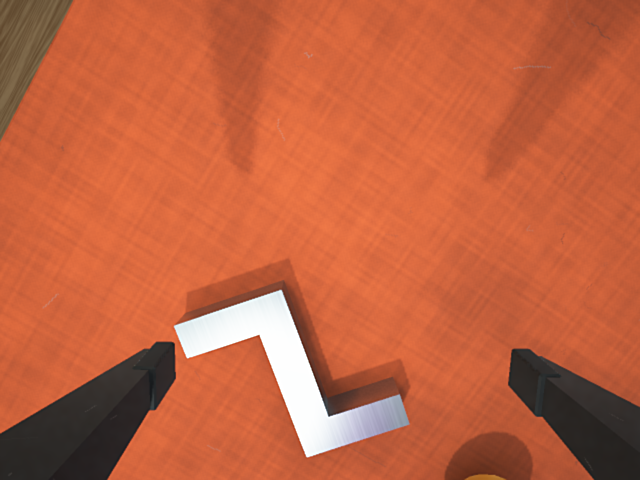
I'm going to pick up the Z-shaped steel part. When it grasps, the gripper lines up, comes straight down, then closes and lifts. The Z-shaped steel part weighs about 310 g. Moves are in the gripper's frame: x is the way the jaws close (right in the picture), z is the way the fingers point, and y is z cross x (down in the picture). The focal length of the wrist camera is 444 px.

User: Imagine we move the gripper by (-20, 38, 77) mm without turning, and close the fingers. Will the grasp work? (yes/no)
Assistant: yes

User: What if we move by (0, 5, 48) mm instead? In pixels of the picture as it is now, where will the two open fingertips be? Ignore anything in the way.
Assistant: (213, 319) and (454, 324)

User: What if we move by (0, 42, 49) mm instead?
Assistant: (215, 406) and (447, 410)

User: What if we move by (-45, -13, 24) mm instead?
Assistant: (61, 289) and (348, 295)

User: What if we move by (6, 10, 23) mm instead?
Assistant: (213, 359) and (493, 364)

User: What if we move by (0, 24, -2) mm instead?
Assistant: (176, 442) and (503, 447)

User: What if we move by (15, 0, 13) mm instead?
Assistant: (238, 344) and (539, 349)
